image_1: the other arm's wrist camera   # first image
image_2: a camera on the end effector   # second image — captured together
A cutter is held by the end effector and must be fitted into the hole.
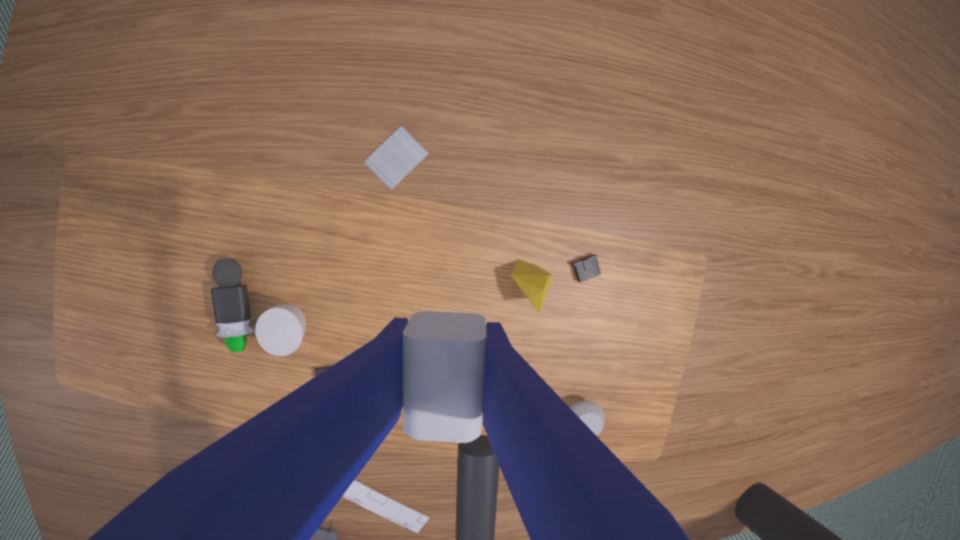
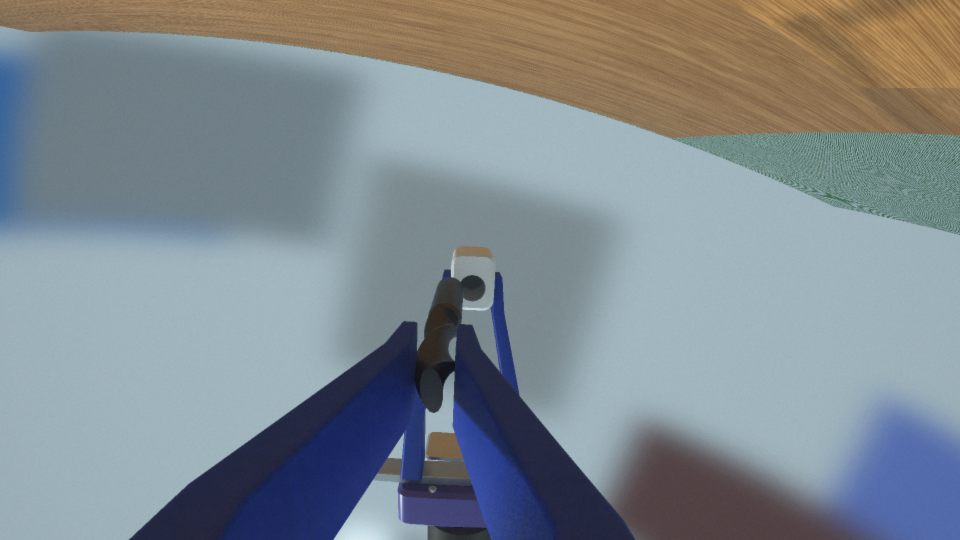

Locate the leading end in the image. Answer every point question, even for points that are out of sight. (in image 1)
(479, 442)
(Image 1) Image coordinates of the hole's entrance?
(443, 424)
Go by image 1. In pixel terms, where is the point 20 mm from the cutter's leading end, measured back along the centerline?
(476, 497)
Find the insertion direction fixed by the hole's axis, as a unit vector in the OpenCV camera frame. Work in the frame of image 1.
[0.05, -0.98, -0.17]
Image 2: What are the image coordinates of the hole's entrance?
(472, 288)
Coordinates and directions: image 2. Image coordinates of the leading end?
(450, 289)
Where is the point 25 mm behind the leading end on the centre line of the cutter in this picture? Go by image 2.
(447, 303)
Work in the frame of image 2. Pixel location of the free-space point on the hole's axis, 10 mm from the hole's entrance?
(472, 292)
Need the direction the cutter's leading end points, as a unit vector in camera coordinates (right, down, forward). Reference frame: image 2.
[-0.02, -0.19, 0.98]
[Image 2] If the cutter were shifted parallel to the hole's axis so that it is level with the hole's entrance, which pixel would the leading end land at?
(450, 287)
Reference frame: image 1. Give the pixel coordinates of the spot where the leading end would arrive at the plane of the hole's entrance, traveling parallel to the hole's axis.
(480, 426)
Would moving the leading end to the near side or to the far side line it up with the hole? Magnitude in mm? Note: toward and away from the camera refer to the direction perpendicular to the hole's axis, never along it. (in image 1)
0 mm
